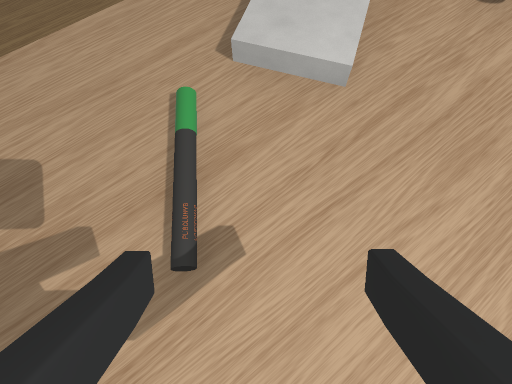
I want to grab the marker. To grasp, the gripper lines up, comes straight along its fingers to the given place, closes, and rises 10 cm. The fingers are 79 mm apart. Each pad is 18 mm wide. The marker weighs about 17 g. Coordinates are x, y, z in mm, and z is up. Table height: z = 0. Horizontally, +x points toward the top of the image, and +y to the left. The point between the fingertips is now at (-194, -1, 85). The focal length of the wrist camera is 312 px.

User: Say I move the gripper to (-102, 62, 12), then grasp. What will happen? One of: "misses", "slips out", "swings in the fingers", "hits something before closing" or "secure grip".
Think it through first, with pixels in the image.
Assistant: Open fingertips: (114, 161) and (225, 160)
Their height above the table: 12 mm
Way in: clear.
The fingers overlap it by 13 mm from their tips.
Width at the pads: 15 mm
Once gripped, the pads press on it head-on.
Weight: about 17 g
Center of mass: (185, 169)
The pads can hold that.
Answer: secure grip

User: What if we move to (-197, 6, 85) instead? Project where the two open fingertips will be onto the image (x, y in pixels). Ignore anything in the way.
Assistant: (133, 282) and (348, 280)

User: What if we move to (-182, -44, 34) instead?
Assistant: (266, 268) and (414, 266)
